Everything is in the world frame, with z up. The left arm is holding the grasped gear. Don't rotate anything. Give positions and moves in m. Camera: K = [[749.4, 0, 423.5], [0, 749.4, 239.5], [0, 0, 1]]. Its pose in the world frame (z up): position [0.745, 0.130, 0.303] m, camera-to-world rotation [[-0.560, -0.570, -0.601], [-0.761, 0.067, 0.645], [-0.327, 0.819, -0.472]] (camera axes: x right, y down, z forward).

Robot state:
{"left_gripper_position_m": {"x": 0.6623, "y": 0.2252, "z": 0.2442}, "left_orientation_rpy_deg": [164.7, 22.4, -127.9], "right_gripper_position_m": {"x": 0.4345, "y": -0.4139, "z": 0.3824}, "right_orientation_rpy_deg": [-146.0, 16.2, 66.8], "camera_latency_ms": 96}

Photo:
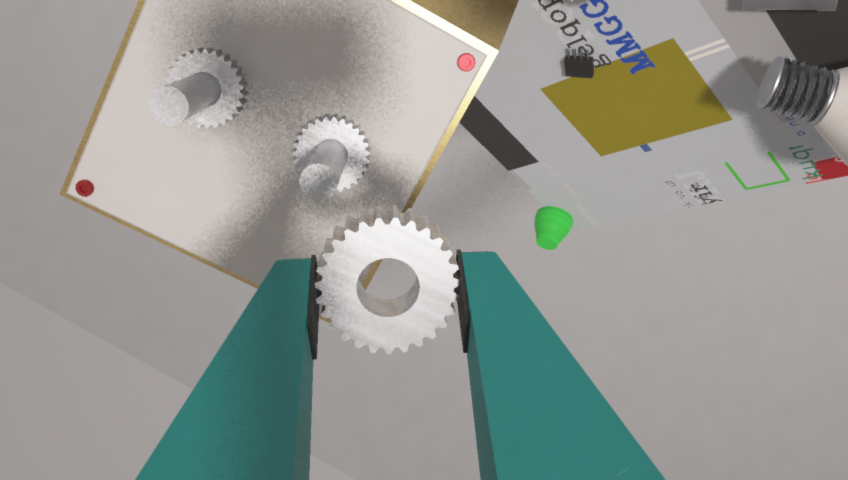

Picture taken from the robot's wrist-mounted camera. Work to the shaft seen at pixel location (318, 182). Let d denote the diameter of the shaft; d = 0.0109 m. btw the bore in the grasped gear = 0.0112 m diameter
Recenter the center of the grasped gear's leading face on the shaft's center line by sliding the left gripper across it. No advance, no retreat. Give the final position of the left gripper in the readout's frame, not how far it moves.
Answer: {"x": 0.6732, "y": 0.2419, "z": 0.2528}
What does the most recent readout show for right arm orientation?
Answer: [-146.0, 16.2, 66.8]
